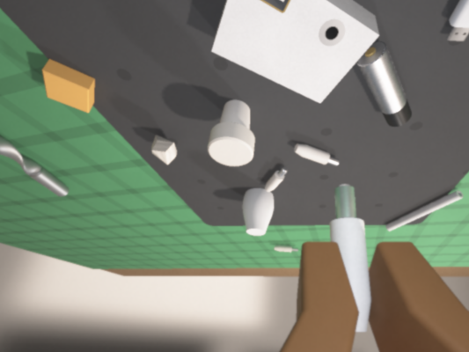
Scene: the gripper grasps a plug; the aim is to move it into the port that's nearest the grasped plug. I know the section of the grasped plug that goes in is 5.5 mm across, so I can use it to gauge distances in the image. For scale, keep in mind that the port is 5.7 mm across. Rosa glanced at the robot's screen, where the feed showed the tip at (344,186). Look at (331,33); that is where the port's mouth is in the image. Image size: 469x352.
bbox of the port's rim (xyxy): [324, 26, 338, 39]
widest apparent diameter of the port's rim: 15 px
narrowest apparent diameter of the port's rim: 12 px
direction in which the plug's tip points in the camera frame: [0.04, -0.94, 0.35]
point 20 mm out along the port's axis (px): (334,63)
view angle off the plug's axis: 65.8°
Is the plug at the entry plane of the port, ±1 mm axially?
no
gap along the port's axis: 77 mm
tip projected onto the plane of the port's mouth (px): (331,31)
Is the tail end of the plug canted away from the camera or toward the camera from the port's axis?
away
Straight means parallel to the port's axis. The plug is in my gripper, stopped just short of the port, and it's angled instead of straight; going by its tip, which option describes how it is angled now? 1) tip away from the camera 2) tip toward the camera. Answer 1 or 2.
2
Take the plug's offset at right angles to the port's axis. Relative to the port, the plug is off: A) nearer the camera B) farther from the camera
A
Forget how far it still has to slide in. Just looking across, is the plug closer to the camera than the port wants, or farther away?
closer
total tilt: 6.2°
